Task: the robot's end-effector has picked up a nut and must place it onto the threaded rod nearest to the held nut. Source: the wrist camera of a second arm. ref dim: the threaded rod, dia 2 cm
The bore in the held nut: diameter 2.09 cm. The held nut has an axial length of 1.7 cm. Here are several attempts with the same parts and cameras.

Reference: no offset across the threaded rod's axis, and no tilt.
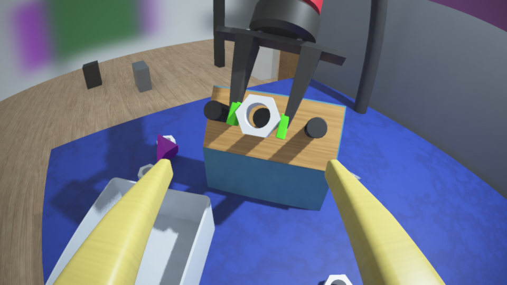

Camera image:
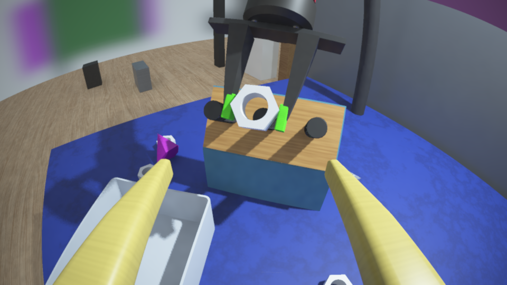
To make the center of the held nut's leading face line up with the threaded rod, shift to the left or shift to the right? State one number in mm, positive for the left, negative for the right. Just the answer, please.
-0.3
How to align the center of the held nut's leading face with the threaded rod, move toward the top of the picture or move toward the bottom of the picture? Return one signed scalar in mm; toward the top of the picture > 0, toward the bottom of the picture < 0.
-4.7
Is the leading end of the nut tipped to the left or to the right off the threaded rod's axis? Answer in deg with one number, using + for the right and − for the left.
-1.0
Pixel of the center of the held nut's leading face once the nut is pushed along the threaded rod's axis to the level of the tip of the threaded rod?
(262, 113)
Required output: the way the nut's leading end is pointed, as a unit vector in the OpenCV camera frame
[0.17, 0.02, 0.98]
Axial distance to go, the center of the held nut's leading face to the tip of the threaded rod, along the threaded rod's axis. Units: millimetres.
Can't tell exactly when looking along the axis: probably 11 to 33 mm. A side view would help.

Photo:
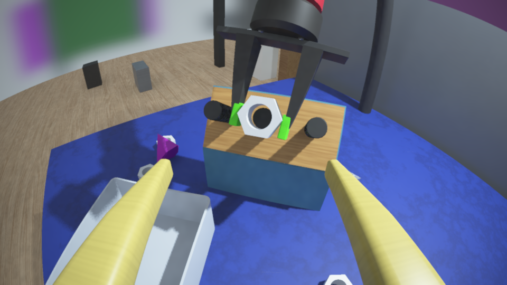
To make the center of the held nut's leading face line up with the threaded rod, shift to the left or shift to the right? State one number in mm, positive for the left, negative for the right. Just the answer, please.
1.8
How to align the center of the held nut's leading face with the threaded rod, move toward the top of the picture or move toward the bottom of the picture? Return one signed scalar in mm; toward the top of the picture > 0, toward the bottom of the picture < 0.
-0.2
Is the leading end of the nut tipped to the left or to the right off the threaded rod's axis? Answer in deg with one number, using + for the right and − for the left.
2.3
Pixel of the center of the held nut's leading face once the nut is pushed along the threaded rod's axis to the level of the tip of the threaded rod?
(264, 117)
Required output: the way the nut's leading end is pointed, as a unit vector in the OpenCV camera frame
[0.23, -0.08, 0.97]
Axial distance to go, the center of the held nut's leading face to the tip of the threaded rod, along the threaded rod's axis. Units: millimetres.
Can't tell exactly when looking along the axis: probably 0 to 18 mm. A side view would help.

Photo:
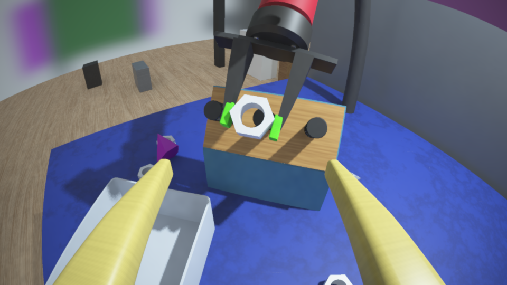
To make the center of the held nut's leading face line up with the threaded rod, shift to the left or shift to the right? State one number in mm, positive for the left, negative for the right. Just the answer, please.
-6.5
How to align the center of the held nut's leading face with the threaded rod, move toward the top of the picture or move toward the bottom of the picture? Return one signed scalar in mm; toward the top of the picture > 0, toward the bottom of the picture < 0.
2.0
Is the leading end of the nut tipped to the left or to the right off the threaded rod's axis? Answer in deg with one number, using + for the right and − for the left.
-5.9
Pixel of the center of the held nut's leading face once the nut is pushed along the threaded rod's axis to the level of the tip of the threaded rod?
(255, 120)
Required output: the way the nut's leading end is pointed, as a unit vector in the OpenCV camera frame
[0.09, 0.12, 0.99]
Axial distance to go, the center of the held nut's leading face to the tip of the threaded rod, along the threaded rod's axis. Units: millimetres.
Can't tell exactly when looking along the axis: probably 0 to 19 mm. A side view would help.

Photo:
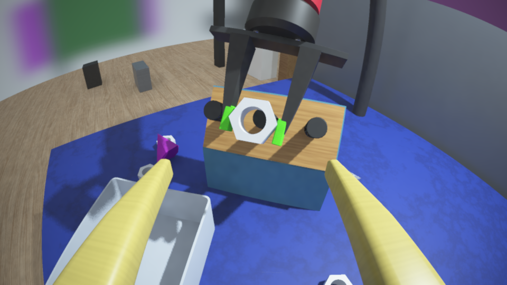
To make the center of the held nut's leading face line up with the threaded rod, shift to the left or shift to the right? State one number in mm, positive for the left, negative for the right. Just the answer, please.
-1.8
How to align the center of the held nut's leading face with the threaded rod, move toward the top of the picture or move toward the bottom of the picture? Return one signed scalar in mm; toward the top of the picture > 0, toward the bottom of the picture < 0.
5.1
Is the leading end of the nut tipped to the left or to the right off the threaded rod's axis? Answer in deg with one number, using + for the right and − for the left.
-0.9
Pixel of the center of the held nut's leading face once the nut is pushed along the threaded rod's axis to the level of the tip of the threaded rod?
(260, 123)
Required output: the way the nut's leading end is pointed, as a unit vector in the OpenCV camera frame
[0.18, 0.00, 0.98]
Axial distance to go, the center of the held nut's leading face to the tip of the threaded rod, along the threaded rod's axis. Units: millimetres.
Can't tell exactly when looking along the axis: probably 10 to 32 mm. A side view would help.

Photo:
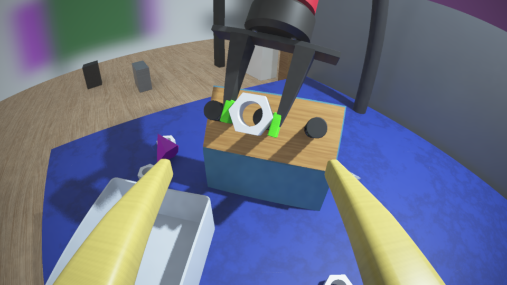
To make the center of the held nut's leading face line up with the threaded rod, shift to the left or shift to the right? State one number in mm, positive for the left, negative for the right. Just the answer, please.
-6.1
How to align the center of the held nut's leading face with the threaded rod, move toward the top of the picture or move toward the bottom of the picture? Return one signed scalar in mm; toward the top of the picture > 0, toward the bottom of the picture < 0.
-1.9
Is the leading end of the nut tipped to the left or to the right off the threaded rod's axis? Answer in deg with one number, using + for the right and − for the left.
0.5
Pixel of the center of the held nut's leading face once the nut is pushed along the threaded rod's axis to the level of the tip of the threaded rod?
(256, 116)
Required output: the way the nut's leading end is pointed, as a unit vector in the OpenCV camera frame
[0.20, -0.04, 0.98]
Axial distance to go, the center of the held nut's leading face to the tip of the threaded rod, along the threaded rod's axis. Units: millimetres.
Can't tell exactly when looking along the axis: probably 0 to 18 mm. A side view would help.

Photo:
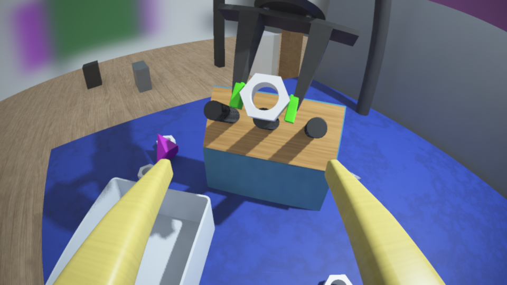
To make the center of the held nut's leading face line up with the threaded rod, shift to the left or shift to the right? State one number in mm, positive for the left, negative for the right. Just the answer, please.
7.5
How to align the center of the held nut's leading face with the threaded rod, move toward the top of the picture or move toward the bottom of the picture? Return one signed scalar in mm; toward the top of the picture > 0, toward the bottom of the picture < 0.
-12.4
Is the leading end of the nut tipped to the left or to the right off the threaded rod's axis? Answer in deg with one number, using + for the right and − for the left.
-2.6
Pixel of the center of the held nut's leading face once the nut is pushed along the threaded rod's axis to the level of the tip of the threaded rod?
(270, 104)
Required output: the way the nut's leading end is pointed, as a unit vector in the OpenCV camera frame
[0.15, -0.03, 0.99]
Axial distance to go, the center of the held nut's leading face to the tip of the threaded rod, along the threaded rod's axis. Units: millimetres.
Can't tell exactly when looking along the axis: probably 15 to 37 mm. A side view would help.

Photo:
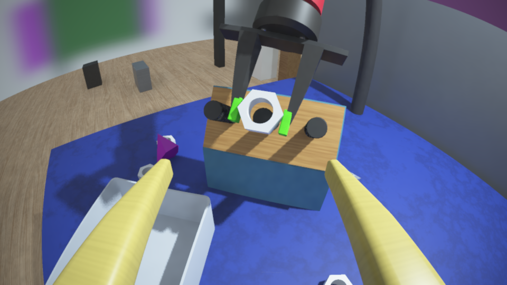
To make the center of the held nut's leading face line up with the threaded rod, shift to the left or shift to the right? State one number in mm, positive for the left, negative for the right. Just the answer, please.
1.8
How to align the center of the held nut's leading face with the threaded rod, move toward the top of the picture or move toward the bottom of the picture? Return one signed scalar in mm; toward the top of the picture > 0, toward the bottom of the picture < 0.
-2.3
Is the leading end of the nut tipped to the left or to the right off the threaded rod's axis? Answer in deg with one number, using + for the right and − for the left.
-2.4
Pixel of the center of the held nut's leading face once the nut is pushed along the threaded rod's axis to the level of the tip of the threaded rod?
(264, 115)
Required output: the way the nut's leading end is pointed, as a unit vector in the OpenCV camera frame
[0.15, 0.05, 0.99]
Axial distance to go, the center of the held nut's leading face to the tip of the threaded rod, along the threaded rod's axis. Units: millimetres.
Can't tell exactly when looking along the axis: probably 0 to 22 mm. A side view would help.
